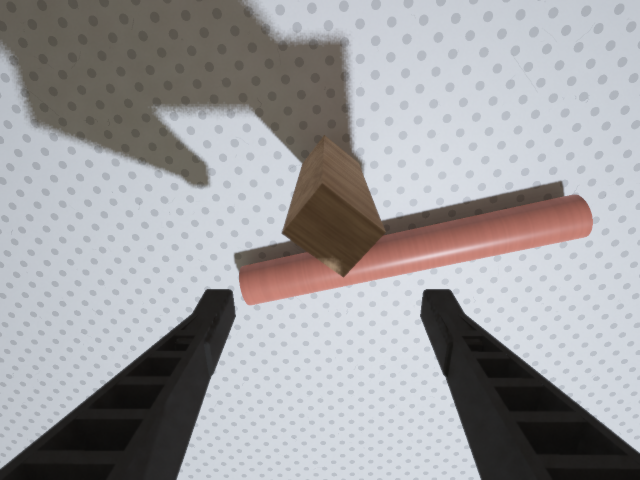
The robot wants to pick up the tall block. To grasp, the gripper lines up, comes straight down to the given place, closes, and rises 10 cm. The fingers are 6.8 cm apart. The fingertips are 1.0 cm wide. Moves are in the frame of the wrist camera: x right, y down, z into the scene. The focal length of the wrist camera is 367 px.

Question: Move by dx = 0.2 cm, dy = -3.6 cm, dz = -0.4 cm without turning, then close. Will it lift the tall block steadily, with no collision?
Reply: Yes.

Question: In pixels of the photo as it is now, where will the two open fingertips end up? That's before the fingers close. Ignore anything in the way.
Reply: (237, 204) and (429, 203)

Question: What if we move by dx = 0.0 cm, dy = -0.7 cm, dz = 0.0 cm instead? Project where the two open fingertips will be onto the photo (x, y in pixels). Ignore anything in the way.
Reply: (234, 284) and (421, 284)

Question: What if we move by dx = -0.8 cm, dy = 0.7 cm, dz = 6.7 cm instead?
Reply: (249, 295) and (373, 295)

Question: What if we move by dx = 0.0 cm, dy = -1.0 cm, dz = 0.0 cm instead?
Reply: (234, 275) and (420, 275)

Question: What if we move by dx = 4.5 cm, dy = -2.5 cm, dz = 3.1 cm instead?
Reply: (350, 235) and (502, 234)

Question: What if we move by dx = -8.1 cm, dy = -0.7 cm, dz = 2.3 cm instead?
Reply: (59, 276) and (216, 276)

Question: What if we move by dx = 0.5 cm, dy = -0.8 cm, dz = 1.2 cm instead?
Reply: (254, 279) and (426, 279)

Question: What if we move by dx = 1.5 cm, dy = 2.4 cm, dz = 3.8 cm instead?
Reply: (286, 341) and (431, 341)
